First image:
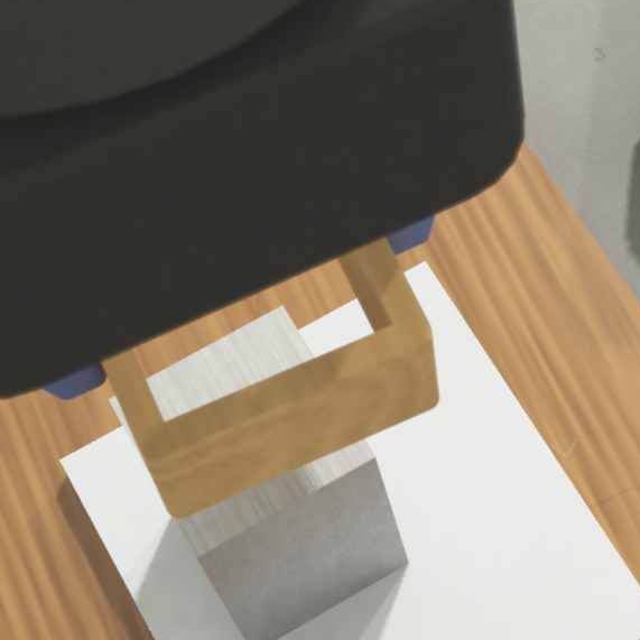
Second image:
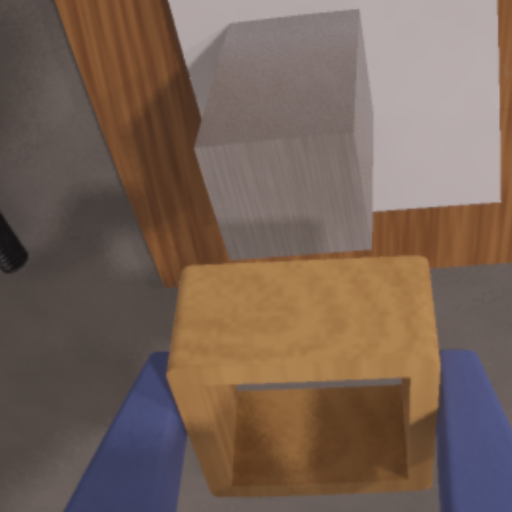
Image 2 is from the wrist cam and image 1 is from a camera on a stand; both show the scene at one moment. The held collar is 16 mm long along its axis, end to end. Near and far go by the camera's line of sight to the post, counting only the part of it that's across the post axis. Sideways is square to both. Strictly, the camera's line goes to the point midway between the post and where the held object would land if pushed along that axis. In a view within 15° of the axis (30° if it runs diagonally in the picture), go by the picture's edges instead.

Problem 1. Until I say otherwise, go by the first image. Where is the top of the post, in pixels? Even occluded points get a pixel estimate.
[240, 427]
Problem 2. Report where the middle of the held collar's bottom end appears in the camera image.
[255, 345]
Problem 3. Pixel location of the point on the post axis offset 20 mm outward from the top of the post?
[206, 353]
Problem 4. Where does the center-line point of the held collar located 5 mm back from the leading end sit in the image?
[248, 323]
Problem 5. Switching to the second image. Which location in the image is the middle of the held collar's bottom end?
[312, 337]
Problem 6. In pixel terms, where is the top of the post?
[286, 200]
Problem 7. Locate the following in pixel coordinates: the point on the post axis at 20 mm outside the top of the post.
[275, 300]
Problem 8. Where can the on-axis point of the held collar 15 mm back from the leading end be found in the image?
[312, 432]
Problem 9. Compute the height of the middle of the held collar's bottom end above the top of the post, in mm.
24 mm
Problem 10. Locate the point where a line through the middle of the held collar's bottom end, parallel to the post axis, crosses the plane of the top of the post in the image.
[321, 216]
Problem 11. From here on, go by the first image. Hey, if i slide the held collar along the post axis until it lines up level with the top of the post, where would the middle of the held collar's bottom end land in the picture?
[290, 433]
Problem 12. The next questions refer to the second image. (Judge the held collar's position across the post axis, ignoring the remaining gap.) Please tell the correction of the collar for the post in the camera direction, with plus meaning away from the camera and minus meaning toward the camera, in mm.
-3 mm
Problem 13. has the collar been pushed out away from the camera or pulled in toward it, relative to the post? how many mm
pushed out away from the camera, 3 mm
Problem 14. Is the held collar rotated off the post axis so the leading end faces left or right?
left
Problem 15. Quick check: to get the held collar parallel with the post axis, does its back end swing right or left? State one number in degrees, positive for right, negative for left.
-3
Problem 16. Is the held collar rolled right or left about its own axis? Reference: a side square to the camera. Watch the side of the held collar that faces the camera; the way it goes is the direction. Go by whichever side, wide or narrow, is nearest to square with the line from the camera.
left
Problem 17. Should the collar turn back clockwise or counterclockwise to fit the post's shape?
counterclockwise
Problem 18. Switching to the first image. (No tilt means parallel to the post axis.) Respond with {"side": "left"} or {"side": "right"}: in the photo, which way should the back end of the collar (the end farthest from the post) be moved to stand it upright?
{"side": "left"}
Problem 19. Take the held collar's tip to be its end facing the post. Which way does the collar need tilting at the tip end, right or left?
Right
